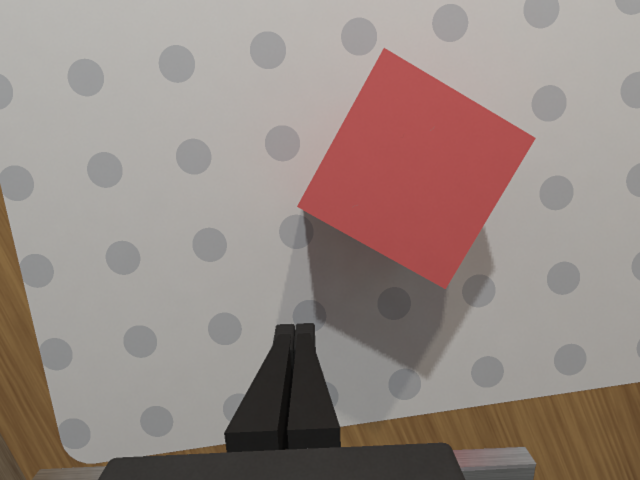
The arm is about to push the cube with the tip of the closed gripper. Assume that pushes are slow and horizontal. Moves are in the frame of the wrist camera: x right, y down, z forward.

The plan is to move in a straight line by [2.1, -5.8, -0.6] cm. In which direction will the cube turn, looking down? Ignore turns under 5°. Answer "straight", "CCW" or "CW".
CW

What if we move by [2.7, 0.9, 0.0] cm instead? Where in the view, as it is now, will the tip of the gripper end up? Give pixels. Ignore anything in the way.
[359, 361]
